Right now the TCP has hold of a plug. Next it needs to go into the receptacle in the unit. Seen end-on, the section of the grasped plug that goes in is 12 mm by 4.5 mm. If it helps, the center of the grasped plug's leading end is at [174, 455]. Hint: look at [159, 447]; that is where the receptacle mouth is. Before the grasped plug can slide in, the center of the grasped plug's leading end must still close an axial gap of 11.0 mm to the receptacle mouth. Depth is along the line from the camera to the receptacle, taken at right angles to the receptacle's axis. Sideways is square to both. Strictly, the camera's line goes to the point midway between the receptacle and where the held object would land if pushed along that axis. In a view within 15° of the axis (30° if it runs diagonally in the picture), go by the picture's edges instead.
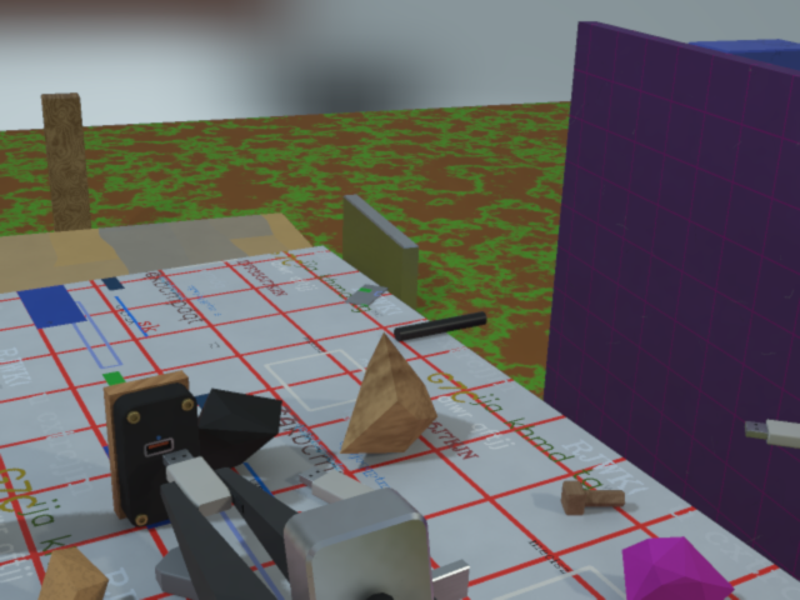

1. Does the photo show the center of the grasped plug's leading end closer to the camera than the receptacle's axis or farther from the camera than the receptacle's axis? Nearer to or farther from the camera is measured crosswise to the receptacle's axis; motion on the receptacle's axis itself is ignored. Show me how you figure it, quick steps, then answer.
Leading end at [174, 455], receptacle at [159, 447]
Gap along the axis ≈ 11.0 mm
Pushed straight in, it lands at [166, 445]
Its miss has a component of 3.1 px farther from the camera
Scale that way ≈ 1.7 px/mm
Offset = 3.1 / 1.7 = 1.8 mm
Answer: Farther
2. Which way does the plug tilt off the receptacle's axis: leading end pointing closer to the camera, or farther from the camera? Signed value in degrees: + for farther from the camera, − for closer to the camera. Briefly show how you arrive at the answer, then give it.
If it were straight, the plug would be seen about 35° from end-on
It's seen about 38° from end-on
Its back end leans 38 - 35 = 3° farther from the camera, so its leading end points closer to the camera
Answer: -3
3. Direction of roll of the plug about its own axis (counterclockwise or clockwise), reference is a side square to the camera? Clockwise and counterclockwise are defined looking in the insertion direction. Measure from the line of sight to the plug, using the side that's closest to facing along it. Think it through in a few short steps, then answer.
Across its leading end, its midline runs from [162, 459] to [186, 452]
Square to the camera, that would run from [164, 463] to [184, 447]
So it's rolled about 29° clockwise
Answer: Clockwise
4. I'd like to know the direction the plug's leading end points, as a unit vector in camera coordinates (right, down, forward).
[-0.54, -0.36, 0.76]
